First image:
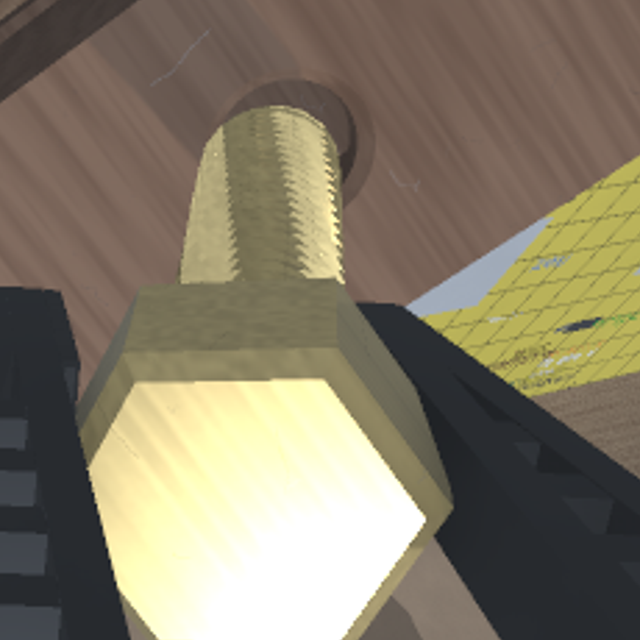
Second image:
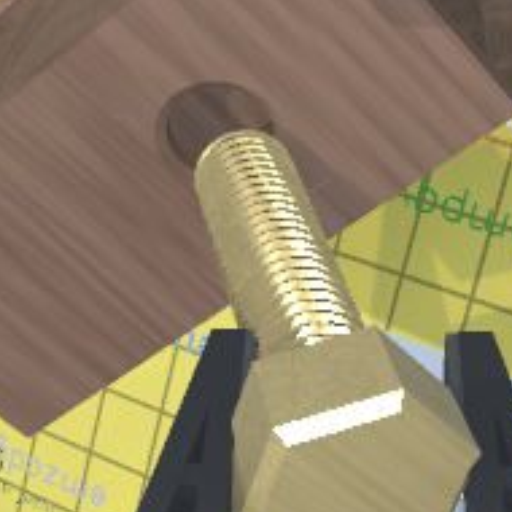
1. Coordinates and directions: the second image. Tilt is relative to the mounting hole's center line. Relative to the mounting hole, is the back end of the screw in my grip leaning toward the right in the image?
Yes
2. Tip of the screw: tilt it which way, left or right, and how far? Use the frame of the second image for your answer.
13° to the right
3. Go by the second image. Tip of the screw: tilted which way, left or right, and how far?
13° to the left
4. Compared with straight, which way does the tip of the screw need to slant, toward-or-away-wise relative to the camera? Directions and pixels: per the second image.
Toward the camera
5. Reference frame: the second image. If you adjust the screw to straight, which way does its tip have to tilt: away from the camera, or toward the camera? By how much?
Toward the camera, 7 degrees
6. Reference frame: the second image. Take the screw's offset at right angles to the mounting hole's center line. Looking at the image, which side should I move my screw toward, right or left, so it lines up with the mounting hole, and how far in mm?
Left, 4.5 mm
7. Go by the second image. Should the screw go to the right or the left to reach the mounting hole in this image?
The left
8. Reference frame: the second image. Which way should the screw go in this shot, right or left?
It should go left.
